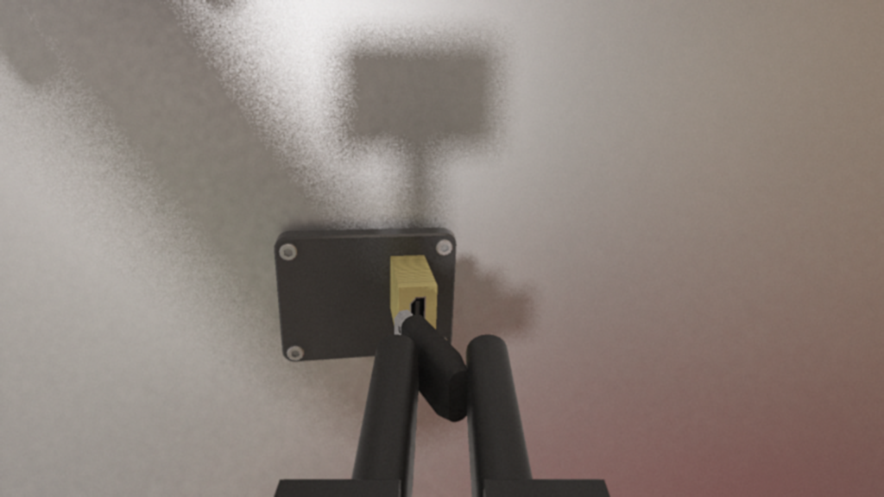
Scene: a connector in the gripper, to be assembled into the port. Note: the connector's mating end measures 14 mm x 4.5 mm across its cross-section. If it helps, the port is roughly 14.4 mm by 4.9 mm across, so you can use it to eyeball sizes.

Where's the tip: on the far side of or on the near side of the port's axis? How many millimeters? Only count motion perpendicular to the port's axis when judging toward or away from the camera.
Near side, 7.0 mm

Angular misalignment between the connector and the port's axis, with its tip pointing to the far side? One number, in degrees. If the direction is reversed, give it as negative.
-4

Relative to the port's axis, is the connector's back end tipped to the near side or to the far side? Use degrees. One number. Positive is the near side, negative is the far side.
-4

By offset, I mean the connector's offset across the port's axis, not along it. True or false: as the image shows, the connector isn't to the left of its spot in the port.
False

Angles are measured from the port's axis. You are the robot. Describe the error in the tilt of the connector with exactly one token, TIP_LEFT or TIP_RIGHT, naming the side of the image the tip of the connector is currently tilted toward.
TIP_LEFT

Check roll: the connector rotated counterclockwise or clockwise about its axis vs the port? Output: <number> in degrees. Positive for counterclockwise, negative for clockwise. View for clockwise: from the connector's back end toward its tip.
2
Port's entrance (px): [417, 316]
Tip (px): [400, 330]
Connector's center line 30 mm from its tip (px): [445, 381]
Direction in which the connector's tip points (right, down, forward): [-0.46, -0.32, 0.83]
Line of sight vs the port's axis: 29 degrees
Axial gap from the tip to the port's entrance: 19.0 mm
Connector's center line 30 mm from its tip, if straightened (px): [413, 386]
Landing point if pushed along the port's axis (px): [395, 304]
